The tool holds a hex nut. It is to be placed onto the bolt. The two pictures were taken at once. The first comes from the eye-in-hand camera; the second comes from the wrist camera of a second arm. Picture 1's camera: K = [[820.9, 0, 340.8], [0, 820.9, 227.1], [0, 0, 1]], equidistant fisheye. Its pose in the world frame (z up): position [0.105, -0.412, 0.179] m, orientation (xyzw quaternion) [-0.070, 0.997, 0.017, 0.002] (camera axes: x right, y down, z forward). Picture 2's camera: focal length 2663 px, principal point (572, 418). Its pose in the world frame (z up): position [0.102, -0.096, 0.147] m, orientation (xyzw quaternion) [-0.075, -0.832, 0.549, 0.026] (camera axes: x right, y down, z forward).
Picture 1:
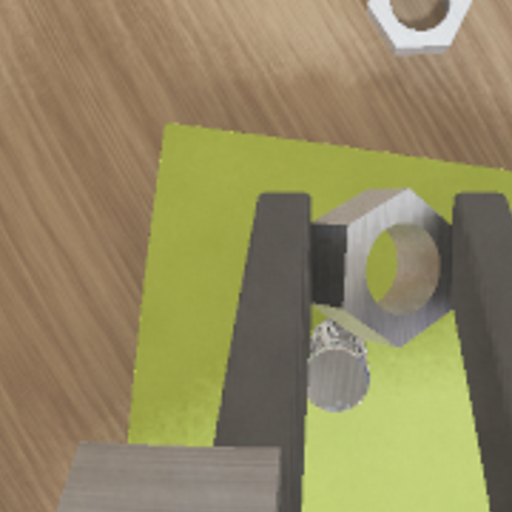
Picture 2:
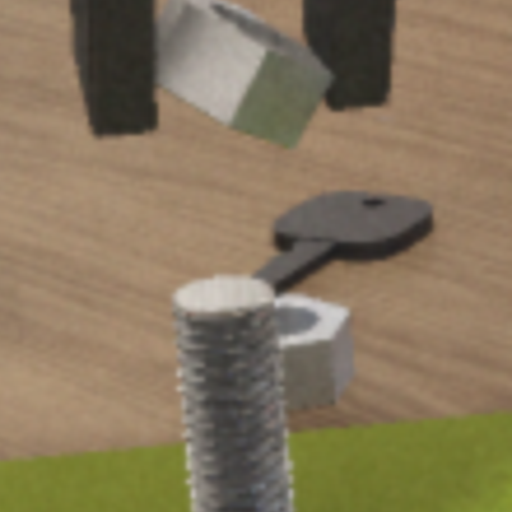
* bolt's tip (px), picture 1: (335, 380)
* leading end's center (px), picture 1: (362, 263)
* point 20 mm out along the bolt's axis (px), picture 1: (333, 409)
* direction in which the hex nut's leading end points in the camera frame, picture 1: [-0.54, -0.03, 0.84]
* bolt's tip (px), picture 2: (222, 293)
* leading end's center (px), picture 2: (215, 104)
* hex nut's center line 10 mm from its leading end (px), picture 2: (254, 30)
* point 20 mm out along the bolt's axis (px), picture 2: (206, 123)
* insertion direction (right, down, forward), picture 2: [0.04, 0.92, 0.40]
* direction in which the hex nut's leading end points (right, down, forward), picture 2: [-0.49, 0.85, 0.20]
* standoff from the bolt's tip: 15.8 mm
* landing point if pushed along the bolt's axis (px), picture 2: (227, 230)
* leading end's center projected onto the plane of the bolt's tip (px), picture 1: (360, 256)

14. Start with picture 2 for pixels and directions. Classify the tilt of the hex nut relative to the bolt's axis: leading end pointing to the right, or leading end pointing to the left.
left

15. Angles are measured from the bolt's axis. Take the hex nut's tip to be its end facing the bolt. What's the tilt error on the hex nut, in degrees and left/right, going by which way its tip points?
32° left

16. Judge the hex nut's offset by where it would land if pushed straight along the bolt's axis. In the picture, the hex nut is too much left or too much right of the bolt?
Too much right

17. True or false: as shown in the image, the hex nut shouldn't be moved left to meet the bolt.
False

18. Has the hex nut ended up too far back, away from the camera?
Yes

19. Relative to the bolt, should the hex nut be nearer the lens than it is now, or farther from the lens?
Nearer

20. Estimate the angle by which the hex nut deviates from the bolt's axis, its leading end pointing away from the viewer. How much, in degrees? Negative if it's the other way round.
-5

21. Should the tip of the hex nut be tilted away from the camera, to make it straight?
Yes
